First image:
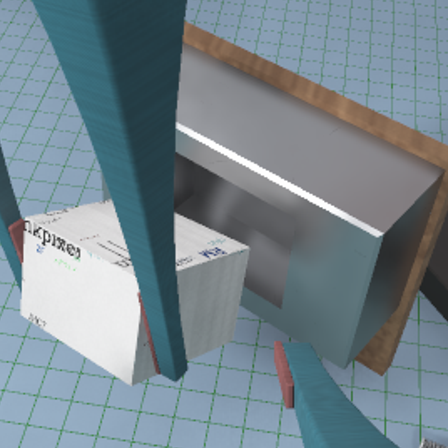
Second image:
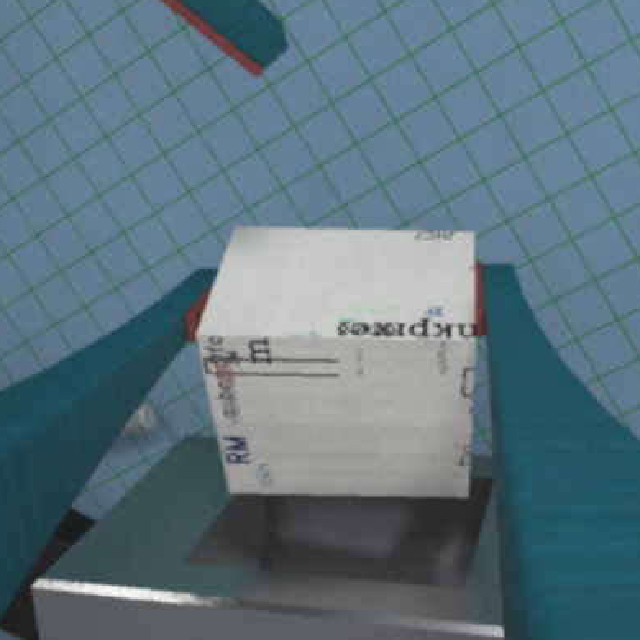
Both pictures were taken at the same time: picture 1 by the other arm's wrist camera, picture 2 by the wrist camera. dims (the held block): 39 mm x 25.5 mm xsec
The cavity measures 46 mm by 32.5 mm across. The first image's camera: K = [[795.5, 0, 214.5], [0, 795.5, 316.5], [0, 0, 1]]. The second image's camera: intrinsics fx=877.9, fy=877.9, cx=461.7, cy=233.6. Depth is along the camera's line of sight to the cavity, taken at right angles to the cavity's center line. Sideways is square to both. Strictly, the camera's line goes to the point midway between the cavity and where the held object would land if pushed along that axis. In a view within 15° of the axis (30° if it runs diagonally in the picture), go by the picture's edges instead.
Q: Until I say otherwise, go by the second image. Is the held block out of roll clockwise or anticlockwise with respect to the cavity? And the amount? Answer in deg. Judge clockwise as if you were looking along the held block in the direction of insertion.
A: 10.1 deg anticlockwise

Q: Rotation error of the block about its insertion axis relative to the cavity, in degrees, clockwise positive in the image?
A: -10.1

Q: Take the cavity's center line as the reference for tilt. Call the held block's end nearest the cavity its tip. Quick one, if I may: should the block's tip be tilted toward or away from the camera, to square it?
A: Toward

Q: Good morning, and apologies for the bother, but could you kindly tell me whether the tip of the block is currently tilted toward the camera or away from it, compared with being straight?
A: Away

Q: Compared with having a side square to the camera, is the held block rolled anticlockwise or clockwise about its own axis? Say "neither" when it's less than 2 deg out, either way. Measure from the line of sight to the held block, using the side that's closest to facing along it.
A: Clockwise

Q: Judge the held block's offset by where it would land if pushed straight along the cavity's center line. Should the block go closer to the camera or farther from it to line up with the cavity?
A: Closer

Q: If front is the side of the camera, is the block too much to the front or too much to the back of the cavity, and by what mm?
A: Too much to the back, 5.1 mm.

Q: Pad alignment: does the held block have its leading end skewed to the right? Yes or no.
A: No

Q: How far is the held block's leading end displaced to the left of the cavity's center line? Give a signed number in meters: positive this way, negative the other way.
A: -0.0020
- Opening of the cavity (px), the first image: (215, 224)
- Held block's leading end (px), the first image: (182, 266)
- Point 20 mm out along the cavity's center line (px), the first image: (165, 267)
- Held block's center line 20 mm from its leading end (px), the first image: (125, 284)
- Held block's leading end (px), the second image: (356, 434)
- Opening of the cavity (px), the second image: (350, 517)
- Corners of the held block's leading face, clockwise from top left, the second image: (258, 379), (467, 383), (468, 497), (229, 493)
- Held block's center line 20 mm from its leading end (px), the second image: (351, 351)
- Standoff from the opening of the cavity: 0.0129 m
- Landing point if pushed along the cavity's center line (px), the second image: (360, 499)
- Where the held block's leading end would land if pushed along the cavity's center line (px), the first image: (214, 239)

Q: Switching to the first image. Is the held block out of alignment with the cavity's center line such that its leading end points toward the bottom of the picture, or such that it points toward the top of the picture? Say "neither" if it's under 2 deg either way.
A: Down

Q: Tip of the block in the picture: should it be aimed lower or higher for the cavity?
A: higher
